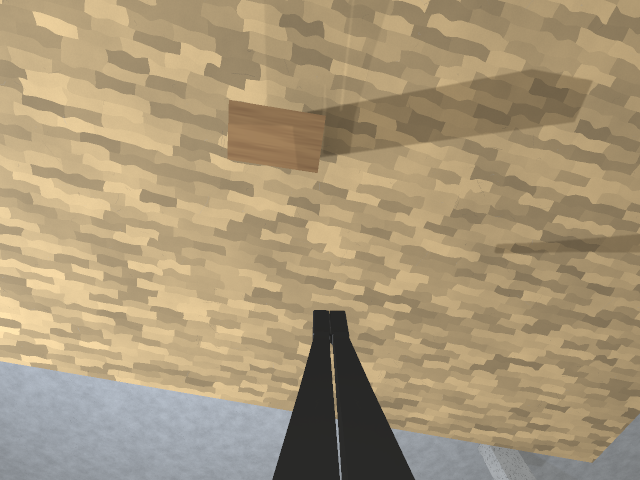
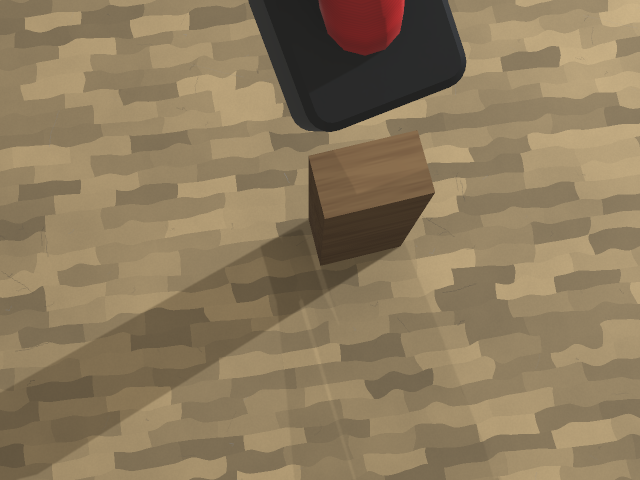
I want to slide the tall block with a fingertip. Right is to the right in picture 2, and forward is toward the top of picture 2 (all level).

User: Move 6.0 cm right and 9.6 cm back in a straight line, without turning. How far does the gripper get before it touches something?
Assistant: About 8.6 cm
